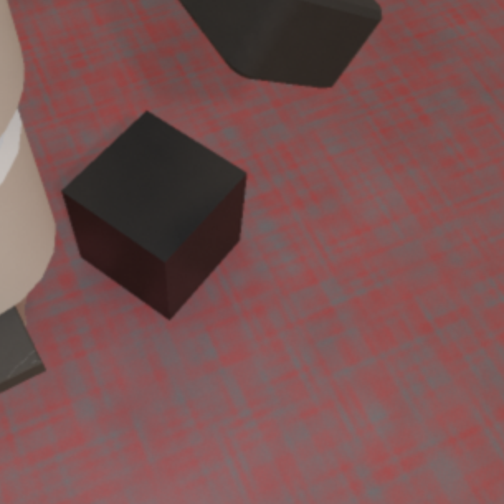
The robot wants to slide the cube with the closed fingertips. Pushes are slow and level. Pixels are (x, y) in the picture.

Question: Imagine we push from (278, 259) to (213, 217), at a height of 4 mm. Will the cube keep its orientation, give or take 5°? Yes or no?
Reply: No
